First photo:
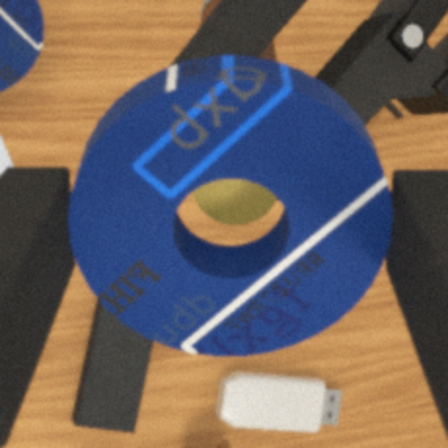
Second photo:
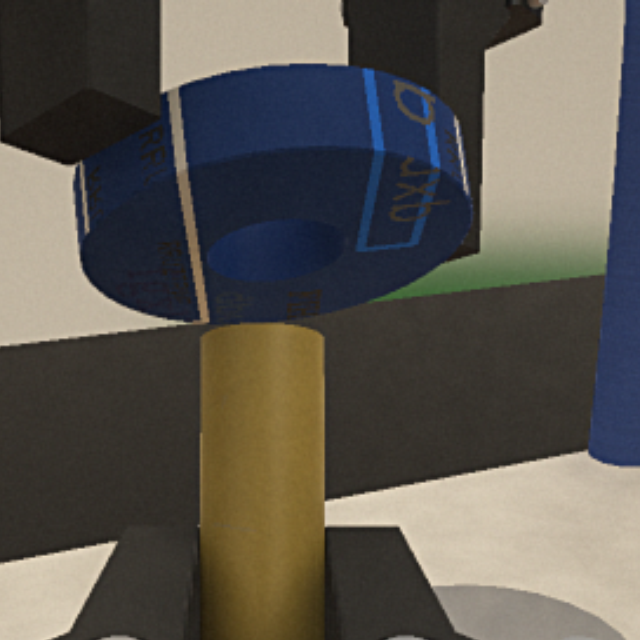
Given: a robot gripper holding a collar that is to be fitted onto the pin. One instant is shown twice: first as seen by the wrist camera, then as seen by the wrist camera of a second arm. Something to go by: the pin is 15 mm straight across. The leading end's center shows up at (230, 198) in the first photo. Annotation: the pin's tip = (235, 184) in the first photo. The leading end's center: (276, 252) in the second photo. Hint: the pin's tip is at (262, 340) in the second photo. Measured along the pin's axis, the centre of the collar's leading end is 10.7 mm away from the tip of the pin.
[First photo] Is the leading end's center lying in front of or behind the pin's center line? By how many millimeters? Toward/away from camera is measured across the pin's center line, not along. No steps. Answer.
2 mm in front
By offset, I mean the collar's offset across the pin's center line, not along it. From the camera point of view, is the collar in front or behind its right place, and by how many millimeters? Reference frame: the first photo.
In front, 2 mm
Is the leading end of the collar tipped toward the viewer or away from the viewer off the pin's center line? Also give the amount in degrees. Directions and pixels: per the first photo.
8° toward
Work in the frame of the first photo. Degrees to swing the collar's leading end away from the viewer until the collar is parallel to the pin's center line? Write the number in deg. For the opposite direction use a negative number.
8
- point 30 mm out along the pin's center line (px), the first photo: (236, 262)
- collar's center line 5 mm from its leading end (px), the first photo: (230, 215)
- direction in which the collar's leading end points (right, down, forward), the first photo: [-0.03, -0.49, 0.87]
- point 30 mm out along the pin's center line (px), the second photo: (262, 99)
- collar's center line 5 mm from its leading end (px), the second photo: (272, 213)
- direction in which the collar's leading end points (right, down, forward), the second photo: [0.11, 0.98, -0.14]
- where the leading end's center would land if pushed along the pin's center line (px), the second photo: (277, 338)
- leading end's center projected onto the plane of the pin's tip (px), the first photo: (230, 175)
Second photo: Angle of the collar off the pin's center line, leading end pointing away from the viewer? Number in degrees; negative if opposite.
-5
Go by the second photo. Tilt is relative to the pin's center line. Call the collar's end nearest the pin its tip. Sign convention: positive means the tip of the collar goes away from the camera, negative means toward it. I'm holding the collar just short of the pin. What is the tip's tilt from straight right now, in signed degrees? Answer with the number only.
-5
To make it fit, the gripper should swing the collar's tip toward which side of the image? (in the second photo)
Left
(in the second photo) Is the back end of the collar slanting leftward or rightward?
It slants leftward.
